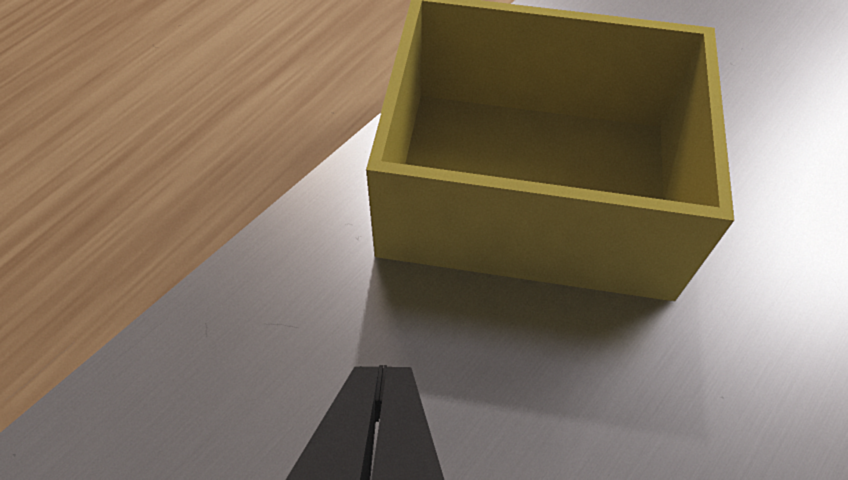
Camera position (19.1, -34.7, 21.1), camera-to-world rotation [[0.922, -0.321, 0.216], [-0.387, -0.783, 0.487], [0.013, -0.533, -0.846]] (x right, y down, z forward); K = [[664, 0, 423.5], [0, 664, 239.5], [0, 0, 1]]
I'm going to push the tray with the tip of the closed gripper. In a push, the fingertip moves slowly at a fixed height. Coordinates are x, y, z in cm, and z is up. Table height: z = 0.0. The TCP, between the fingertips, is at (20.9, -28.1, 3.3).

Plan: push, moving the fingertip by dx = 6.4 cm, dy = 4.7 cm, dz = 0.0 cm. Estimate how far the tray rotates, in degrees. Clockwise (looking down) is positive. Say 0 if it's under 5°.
0
